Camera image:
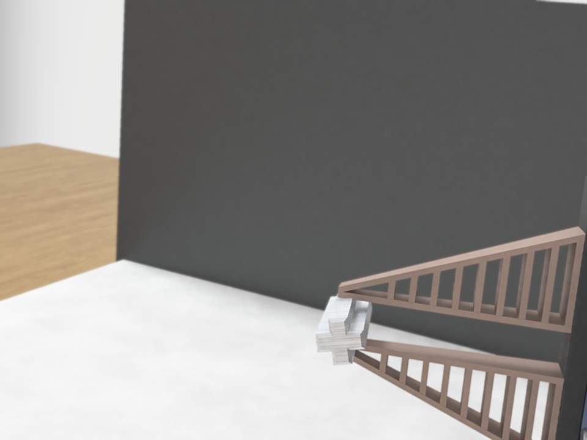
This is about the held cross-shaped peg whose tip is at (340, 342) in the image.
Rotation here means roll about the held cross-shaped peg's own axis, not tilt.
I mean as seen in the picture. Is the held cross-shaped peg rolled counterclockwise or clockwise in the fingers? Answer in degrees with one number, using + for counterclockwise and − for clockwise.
12

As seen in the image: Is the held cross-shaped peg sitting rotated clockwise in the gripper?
no

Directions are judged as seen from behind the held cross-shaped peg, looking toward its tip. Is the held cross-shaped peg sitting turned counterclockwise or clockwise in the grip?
clockwise

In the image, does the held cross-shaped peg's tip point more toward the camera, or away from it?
toward

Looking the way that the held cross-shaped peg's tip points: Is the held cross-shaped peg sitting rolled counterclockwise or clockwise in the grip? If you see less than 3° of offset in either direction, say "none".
clockwise
